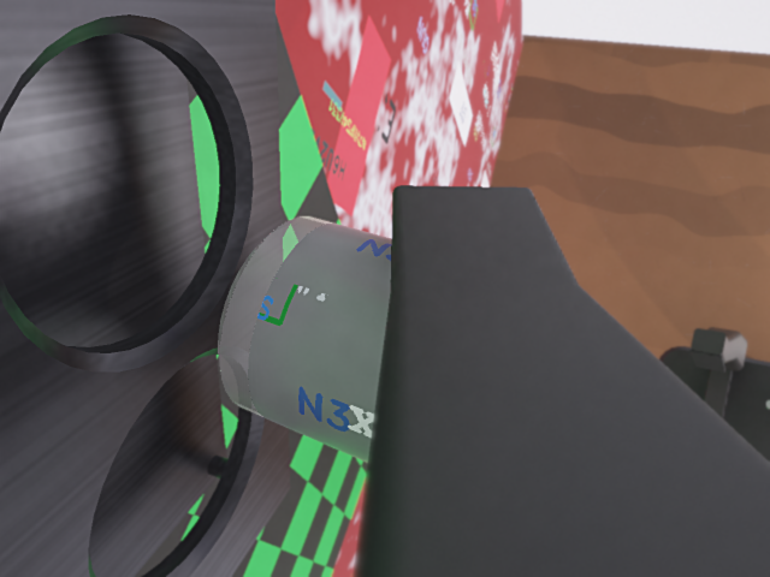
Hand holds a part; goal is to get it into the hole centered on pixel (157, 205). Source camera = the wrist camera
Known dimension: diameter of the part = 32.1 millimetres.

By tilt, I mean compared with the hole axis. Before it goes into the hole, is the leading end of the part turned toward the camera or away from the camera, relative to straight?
away

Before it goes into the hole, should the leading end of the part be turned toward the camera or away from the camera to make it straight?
toward

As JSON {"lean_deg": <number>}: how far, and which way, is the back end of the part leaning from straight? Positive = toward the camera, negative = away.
{"lean_deg": 3}

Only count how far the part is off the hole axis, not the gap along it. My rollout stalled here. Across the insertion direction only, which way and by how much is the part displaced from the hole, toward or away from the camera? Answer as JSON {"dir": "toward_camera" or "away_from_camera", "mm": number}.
{"dir": "away_from_camera", "mm": 20}

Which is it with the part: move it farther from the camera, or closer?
Move it closer to the camera, 20 mm.

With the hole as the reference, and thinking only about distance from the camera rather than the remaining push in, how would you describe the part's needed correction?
Closer to the camera

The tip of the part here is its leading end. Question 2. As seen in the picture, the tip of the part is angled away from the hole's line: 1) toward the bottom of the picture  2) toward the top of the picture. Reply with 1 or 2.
2

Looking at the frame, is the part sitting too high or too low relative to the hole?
Too low

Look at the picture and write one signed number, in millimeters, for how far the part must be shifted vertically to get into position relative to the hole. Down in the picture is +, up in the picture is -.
-11 mm
